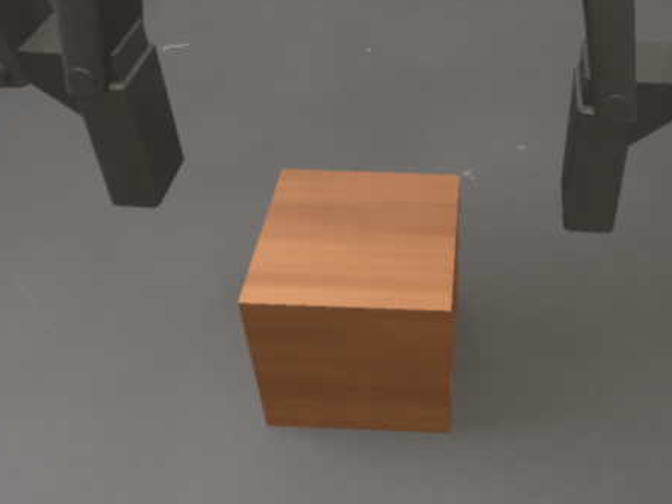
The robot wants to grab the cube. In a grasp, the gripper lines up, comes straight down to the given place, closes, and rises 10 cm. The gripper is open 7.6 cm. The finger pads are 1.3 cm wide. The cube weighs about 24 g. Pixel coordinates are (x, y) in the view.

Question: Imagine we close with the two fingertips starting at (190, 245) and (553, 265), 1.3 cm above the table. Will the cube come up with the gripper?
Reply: Yes
